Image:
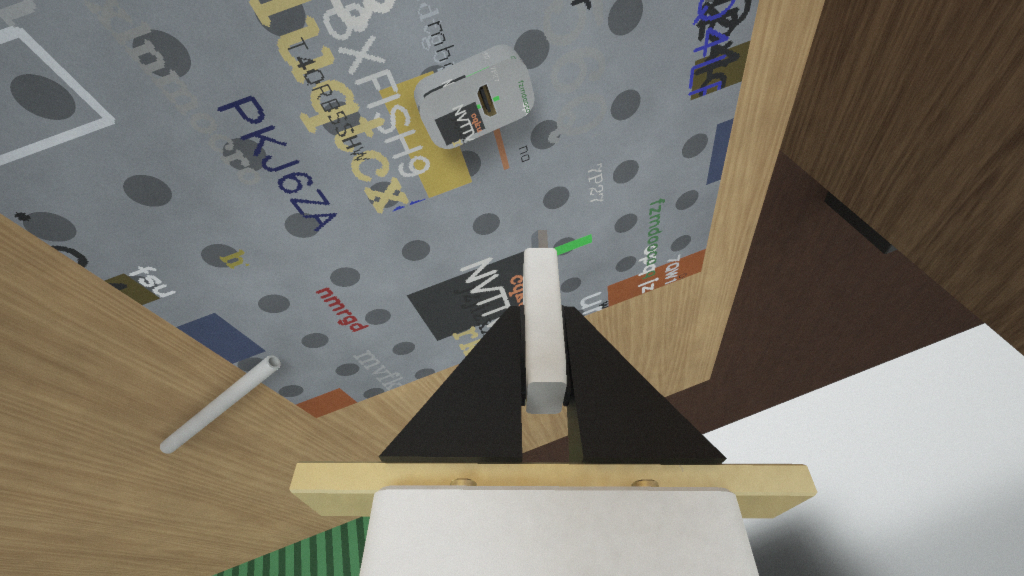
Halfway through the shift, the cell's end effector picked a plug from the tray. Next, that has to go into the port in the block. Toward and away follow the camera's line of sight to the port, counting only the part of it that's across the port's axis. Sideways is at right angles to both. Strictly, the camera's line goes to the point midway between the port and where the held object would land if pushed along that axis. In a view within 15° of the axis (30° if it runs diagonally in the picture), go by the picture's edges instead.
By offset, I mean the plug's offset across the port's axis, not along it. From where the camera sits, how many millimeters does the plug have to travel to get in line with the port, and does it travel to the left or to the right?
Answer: 6.8 mm, to the right
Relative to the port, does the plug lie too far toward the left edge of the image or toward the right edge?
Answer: It lies too far toward the left edge.
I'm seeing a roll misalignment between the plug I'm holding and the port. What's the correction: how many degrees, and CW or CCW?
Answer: 16.4° CCW
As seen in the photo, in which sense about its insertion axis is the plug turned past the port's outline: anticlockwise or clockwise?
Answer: clockwise
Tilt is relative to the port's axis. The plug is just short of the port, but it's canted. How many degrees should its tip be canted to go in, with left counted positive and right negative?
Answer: +16.0°
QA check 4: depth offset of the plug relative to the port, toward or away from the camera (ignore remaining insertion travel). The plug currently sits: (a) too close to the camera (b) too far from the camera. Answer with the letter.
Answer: a
